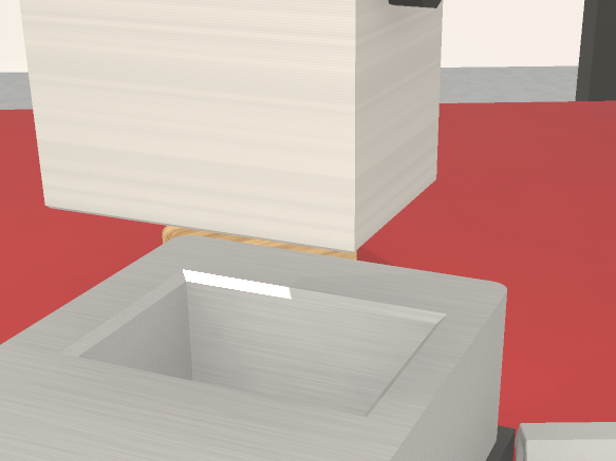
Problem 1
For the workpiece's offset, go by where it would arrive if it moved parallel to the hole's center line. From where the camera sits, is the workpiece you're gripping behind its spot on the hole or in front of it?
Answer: In front
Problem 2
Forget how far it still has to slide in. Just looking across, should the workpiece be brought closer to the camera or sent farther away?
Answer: farther away
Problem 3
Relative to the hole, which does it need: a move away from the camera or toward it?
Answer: away
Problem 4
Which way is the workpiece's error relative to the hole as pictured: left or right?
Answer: Left
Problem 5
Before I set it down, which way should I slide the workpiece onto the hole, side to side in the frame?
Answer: Right
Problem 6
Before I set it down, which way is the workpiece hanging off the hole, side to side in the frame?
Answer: Left
